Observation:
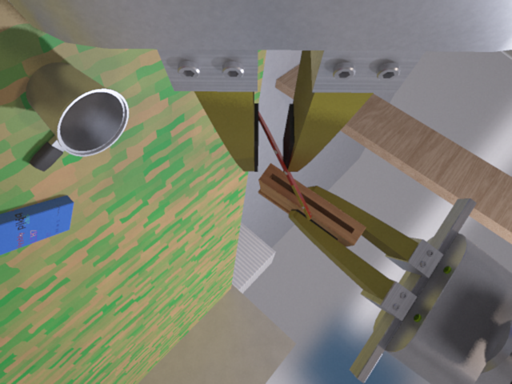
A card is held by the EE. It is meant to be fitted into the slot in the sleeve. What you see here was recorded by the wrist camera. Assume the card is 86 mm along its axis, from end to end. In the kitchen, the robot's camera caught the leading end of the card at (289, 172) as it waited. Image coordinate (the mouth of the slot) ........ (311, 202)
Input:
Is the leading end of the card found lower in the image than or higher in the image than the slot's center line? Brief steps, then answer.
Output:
Tip at (289, 172), slot at (311, 202)
Gap along the axis ≈ 3.7 mm
Pushed straight in, it lands at (289, 174)
Its miss has a component of 29.1 px toward the top of the picture
Scale that way ≈ 1.7 px/mm
Offset = 29.1 / 1.7 = 17.1 mm
So: Higher

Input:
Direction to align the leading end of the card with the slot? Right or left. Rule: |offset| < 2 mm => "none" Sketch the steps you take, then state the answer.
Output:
Tip at (289, 172), slot at (311, 202)
Gap along the axis ≈ 3.7 mm
Pushed straight in, it lands at (289, 174)
Its miss has a component of 21.0 px left
Scale that way ≈ 1.75 px/mm
Offset = 21.0 / 1.75 = 12.0 mm
So: Right

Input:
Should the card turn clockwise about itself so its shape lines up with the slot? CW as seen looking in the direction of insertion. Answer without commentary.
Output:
No

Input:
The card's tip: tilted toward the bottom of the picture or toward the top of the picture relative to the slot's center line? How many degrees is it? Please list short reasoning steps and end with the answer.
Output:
Tip at (289, 172)
50 mm back along its center line: (282, 160)
If it were straight, that would be at (294, 144)
The difference has a component of 15.5 px toward the bottom of the picture
At about 2.23 px/mm, that's 15.5 / 2.23 = 7.0 mm
Its rear end leans asin(7.0 / 50) = 8° that way, so its tip points toward the top of the picture
So: 8 degrees up

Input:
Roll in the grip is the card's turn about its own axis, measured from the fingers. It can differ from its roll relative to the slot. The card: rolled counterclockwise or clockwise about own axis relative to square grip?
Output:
Counterclockwise

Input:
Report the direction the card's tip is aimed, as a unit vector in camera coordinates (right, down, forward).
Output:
[0.16, 0.05, 0.99]

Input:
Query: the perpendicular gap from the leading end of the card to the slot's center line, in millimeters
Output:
20.9
